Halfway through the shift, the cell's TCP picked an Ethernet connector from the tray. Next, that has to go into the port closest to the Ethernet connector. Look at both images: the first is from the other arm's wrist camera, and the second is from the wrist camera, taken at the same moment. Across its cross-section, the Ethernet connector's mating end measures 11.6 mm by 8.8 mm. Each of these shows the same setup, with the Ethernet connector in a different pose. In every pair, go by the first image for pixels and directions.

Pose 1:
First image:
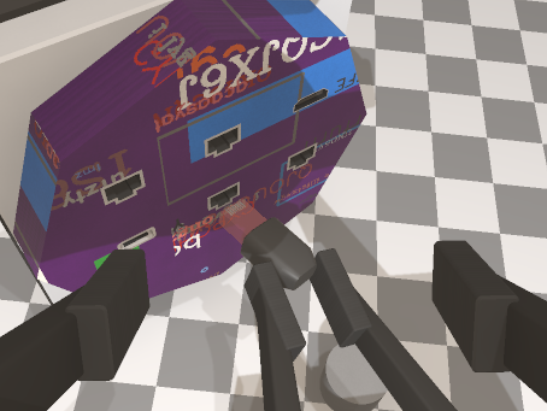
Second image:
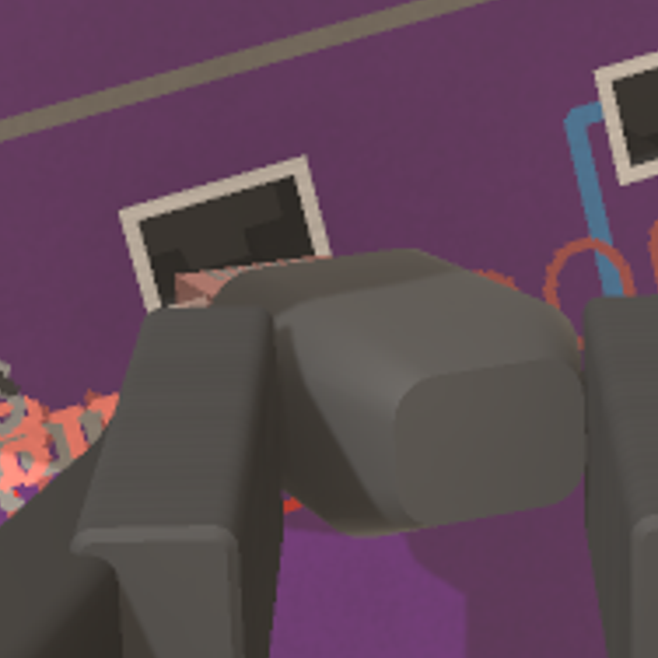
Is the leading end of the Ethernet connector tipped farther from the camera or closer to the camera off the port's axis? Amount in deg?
3° closer
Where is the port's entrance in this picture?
(223, 196)
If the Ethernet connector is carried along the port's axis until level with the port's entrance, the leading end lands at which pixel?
(224, 202)

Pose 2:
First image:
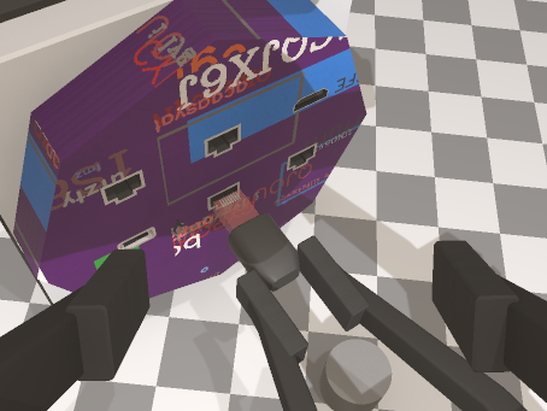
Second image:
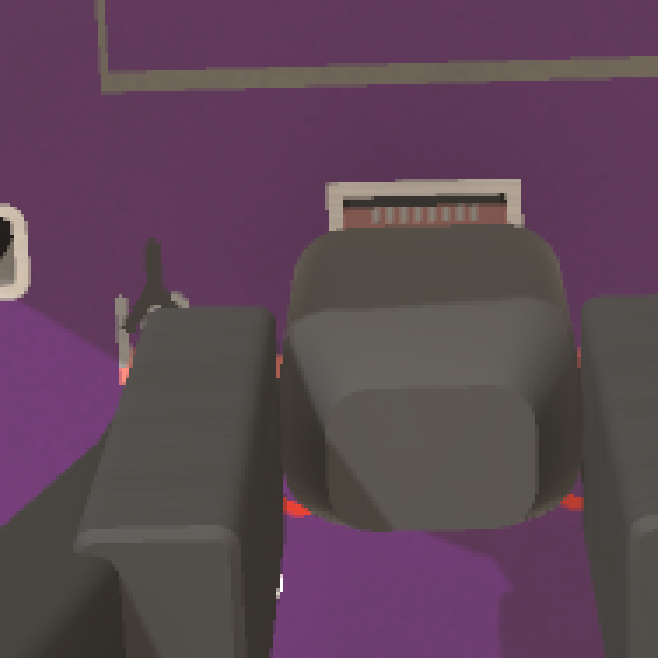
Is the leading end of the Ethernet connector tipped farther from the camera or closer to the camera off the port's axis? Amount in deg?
0°
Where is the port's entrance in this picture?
(223, 196)
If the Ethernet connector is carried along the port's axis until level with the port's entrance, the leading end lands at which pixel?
(223, 196)

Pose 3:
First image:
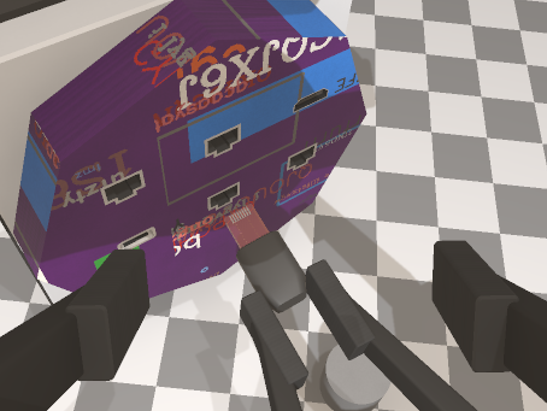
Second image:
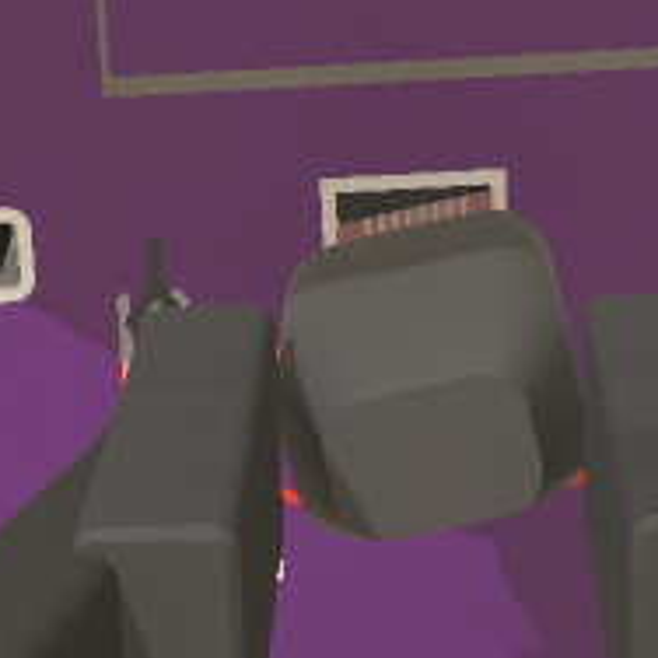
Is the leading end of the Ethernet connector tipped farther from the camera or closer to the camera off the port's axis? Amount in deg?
0°
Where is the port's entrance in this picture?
(223, 196)
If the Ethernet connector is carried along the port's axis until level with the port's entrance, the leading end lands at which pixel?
(223, 194)

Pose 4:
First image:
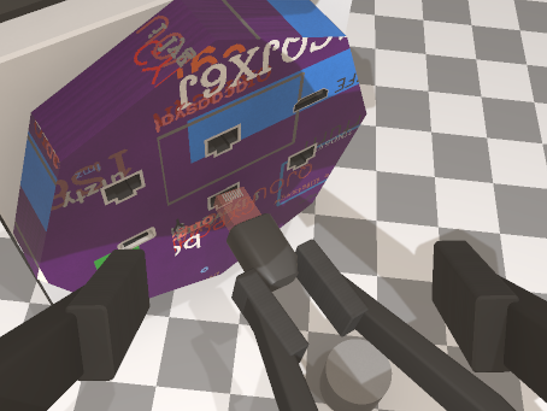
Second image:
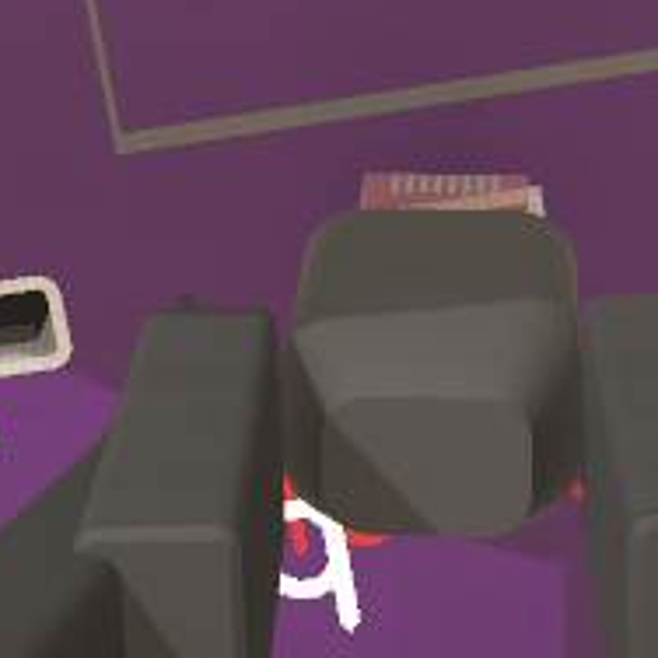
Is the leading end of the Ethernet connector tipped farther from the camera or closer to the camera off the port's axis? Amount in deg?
3° closer
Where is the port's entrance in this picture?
(223, 196)
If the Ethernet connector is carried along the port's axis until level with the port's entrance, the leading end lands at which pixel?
(223, 189)
